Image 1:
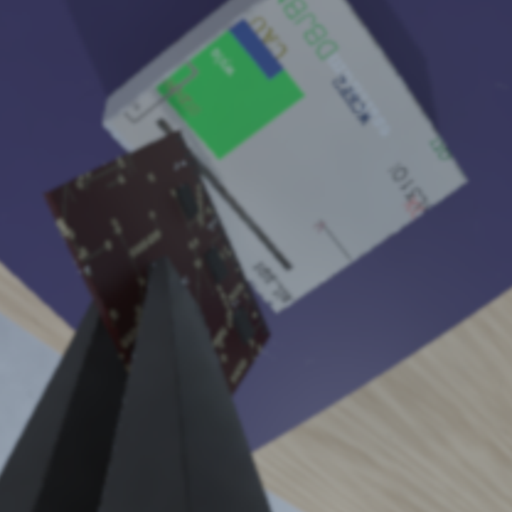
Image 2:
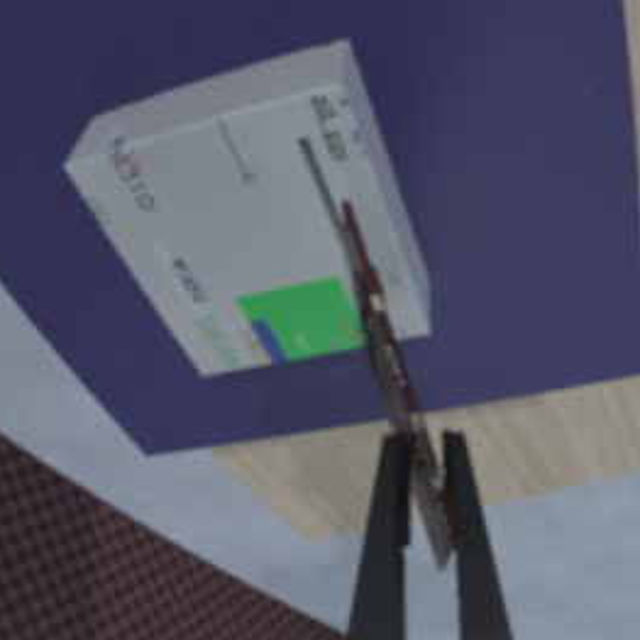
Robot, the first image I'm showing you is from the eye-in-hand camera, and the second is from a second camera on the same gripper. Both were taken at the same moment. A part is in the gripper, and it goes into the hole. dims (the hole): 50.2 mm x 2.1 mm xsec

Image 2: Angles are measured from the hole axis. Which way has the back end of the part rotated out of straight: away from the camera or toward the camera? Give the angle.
Away from the camera, 17.0°
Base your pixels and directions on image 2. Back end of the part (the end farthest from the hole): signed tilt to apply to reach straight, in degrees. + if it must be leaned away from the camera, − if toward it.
-17.0°
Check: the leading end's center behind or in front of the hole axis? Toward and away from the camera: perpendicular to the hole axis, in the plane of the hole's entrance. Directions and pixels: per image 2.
in front
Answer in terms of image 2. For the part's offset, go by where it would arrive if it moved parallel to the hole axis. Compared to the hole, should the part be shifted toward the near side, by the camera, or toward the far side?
Toward the far side, 2.0 mm.
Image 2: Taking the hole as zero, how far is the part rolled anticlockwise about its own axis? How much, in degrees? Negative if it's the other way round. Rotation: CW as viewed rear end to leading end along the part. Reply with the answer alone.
-11.4
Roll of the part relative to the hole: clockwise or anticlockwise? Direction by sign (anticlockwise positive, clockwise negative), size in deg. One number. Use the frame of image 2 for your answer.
-11.4
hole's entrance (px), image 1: (228, 198)
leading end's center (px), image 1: (224, 234)
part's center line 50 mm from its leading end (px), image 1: (126, 327)
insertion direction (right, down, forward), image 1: [0.00, -0.50, 0.87]
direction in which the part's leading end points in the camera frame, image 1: [0.40, -0.32, 0.86]
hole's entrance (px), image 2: (344, 240)
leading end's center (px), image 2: (355, 275)
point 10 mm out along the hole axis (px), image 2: (341, 273)
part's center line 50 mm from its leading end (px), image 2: (440, 532)
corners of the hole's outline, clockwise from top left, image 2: (296, 139), (307, 136), (383, 322), (374, 324)
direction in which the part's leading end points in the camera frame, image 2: [-0.31, -0.87, 0.38]
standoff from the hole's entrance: 12.3 mm
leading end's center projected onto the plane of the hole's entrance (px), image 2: (358, 233)
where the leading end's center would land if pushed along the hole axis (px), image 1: (219, 209)
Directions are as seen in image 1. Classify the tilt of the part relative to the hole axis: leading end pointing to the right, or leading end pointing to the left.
right
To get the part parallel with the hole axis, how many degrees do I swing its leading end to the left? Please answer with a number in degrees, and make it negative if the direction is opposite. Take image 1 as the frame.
+20.7
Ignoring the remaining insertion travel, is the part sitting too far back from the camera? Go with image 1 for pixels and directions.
Yes.
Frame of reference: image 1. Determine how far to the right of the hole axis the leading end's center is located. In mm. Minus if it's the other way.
-2.5
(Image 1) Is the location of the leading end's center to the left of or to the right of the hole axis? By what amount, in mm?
left, 2.5 mm
